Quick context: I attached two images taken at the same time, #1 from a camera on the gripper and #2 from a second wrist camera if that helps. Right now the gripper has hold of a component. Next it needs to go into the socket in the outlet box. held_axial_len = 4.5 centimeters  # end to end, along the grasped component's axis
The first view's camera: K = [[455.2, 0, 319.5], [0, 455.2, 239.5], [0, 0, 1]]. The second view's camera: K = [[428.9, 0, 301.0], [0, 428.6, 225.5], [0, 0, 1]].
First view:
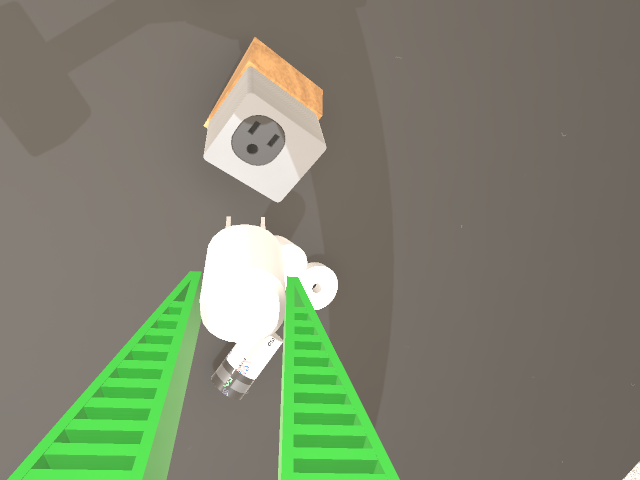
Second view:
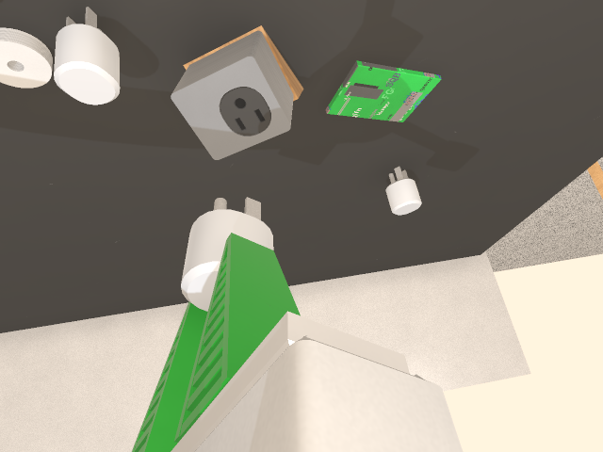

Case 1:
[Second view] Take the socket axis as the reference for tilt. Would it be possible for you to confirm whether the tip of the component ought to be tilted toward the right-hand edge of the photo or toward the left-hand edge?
It ought to be tilted toward the right-hand edge.
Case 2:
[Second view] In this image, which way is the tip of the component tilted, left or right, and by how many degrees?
Left, 5.9 degrees
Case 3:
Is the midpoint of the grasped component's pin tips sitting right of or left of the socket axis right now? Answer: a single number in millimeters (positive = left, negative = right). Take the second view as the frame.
-5.9
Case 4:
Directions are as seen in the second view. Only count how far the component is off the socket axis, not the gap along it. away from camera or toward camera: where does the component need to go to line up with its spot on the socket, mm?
away from camera, 5.7 mm
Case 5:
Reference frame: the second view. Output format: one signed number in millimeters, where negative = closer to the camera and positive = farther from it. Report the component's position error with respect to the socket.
-5.7
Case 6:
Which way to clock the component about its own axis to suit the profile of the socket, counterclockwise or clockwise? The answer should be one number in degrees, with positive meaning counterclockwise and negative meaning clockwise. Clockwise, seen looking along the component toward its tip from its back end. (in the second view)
-33.8
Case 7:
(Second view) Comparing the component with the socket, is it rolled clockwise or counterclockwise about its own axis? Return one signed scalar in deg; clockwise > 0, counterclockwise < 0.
-33.8
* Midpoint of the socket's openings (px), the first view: (258, 141)
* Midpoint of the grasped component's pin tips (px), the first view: (245, 234)
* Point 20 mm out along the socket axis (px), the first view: (259, 158)
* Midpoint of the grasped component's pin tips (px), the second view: (234, 206)
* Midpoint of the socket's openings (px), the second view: (245, 112)
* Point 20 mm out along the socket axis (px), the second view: (240, 129)
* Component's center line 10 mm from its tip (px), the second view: (233, 223)
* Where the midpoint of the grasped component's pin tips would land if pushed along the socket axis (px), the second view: (257, 106)
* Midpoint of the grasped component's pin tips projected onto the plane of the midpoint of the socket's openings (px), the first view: (245, 133)
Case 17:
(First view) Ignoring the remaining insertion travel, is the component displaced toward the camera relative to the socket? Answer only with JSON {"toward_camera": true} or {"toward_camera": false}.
{"toward_camera": true}
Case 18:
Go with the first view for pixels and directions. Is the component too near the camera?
Yes
